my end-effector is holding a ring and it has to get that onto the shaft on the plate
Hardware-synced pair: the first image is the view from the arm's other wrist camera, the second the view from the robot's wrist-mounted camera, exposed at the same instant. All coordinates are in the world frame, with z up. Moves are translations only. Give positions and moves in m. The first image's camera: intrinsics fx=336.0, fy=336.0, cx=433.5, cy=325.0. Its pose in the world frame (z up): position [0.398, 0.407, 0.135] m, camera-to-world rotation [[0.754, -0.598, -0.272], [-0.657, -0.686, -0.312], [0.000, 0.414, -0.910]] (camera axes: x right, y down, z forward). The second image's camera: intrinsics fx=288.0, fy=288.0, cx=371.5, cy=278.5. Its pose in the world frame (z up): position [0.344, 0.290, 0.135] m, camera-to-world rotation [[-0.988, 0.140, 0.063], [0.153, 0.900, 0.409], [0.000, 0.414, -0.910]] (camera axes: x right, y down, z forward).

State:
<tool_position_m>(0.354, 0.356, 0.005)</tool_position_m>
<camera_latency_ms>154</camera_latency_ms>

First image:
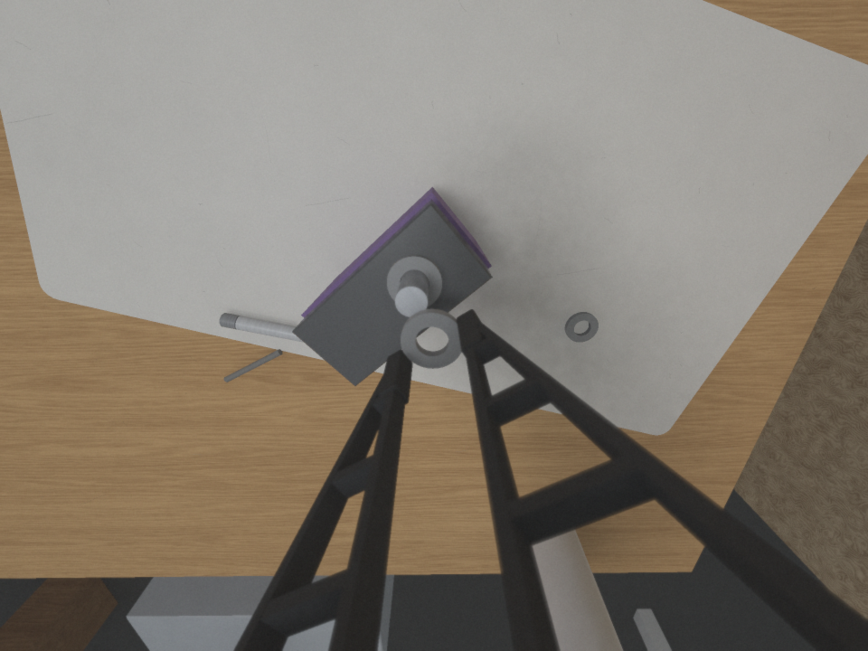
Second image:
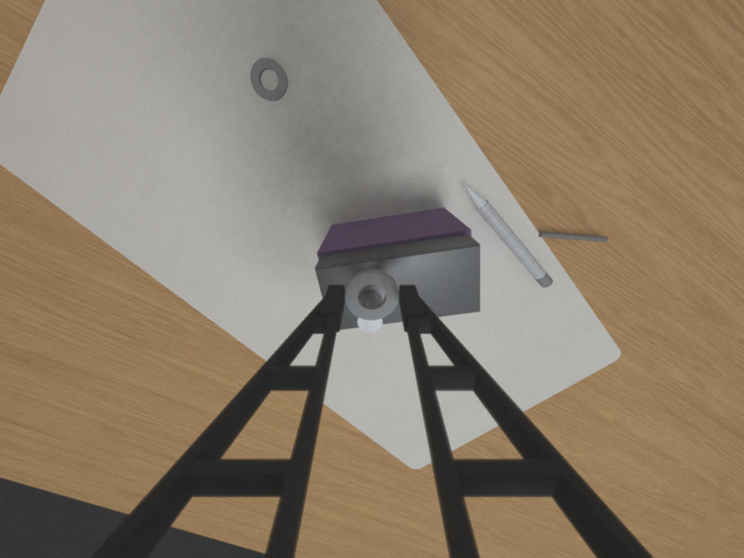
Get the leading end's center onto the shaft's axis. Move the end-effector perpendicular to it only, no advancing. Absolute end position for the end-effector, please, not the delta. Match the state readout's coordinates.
(0.358, 0.374, 0.005)
